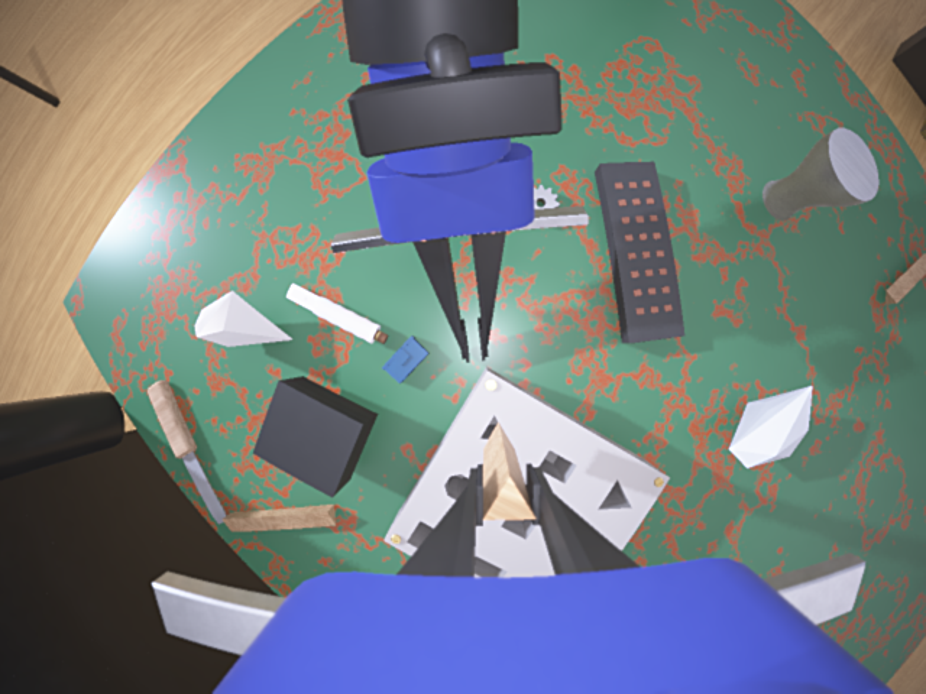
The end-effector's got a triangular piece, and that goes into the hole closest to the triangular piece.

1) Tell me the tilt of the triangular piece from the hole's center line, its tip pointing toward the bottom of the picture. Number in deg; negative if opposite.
0
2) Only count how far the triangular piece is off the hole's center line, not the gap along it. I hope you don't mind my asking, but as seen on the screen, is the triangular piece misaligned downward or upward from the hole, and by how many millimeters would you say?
Upward, 1.4 mm
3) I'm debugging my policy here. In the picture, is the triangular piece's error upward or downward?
Upward
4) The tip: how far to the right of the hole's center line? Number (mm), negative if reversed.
1.6
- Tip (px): (498, 439)
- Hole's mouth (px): (494, 431)
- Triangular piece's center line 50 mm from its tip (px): (503, 468)
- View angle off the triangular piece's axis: 13°
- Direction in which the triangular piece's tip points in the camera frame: [0.02, 0.00, 1.00]
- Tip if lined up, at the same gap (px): (495, 442)
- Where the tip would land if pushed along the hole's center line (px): (497, 428)
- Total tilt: 0°
